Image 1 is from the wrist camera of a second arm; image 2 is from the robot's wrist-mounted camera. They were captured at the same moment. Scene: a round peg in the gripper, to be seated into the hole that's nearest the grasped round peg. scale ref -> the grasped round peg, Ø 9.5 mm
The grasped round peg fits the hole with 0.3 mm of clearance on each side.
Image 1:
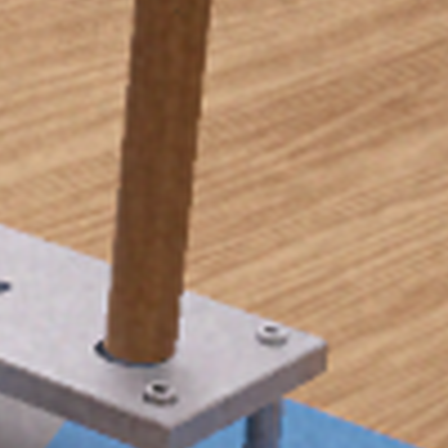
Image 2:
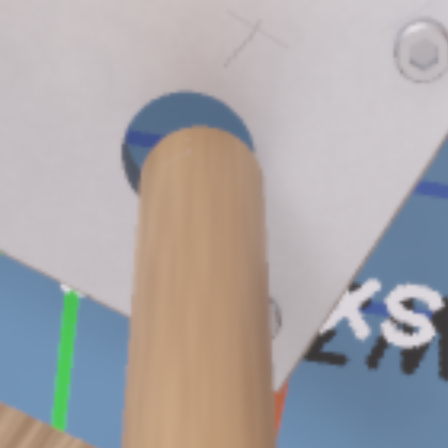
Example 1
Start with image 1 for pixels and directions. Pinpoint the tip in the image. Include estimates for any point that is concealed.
(140, 347)
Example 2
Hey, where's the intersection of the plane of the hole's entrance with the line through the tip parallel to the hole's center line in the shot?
(139, 357)
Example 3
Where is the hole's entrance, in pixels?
(133, 351)
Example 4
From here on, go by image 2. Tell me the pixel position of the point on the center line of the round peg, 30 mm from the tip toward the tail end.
(200, 394)
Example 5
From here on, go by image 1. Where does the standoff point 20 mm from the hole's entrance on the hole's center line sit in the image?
(143, 209)
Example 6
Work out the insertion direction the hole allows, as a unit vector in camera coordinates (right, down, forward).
[-0.03, 0.92, 0.38]
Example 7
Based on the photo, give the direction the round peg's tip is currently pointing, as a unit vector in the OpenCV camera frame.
[-0.05, 0.92, 0.38]
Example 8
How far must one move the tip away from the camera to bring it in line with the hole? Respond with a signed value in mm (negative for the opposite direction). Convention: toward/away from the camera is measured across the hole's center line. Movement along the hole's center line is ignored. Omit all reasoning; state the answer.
1.8
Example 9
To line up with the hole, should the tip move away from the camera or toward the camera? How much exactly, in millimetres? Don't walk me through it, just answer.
away, 1.8 mm
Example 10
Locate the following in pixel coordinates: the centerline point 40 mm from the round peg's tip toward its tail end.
(167, 55)
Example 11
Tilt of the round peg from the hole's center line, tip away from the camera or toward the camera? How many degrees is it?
away, 0.3 degrees
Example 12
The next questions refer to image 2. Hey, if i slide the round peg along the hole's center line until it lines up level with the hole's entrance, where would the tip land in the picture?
(202, 179)
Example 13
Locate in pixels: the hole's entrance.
(188, 157)
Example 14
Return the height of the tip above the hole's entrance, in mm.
1.5 mm
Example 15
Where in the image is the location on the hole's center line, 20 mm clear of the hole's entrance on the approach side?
(180, 282)
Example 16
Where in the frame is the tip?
(202, 187)
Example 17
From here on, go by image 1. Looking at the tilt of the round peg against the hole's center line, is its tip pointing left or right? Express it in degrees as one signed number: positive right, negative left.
-1.0
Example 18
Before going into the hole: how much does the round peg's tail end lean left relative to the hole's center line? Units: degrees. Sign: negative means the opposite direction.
-1.0
